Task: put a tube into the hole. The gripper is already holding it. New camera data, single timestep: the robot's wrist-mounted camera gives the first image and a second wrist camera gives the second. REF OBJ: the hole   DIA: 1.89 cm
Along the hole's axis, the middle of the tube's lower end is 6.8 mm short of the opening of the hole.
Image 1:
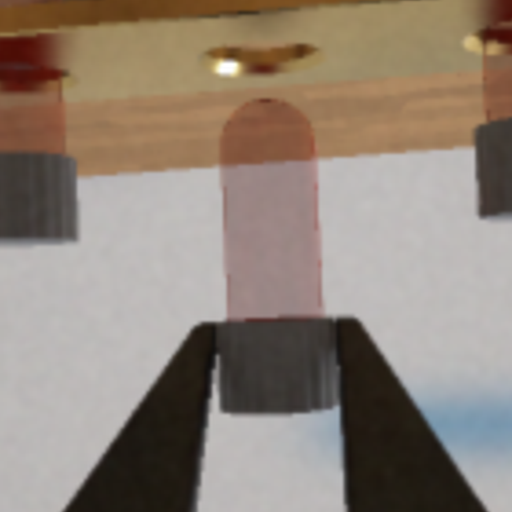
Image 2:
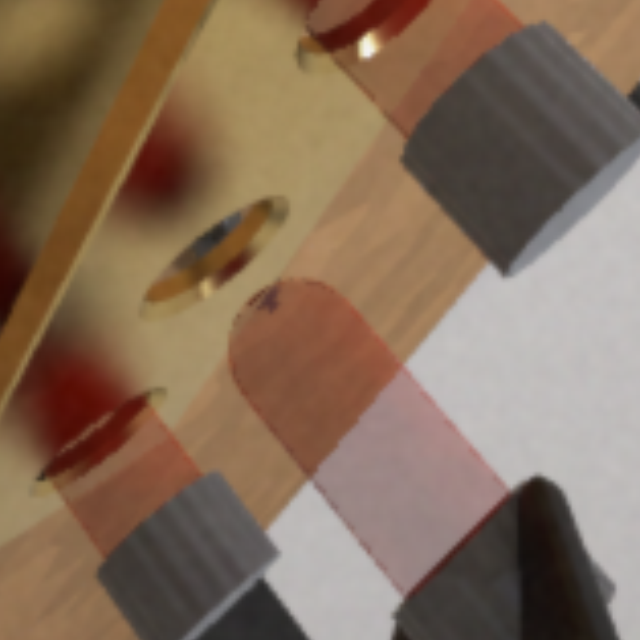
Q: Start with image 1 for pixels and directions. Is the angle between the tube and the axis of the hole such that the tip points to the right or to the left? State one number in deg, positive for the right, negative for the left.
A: 0
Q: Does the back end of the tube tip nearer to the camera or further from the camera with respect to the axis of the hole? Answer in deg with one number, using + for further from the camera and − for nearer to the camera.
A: 0
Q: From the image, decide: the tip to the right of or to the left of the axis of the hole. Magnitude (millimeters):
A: right, 0.3 mm
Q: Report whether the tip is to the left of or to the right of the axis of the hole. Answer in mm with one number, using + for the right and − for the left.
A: 0.3
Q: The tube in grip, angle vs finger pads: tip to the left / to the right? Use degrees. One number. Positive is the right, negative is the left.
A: 0
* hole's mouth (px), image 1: [262, 59]
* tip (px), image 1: [265, 99]
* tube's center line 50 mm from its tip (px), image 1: [279, 398]
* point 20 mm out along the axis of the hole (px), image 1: [267, 177]
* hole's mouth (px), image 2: [217, 258]
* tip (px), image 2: [255, 297]
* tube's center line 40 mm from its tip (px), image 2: [479, 568]
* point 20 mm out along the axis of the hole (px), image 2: [320, 385]
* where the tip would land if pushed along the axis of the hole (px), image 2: [222, 255]
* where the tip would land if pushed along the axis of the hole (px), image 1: [264, 60]
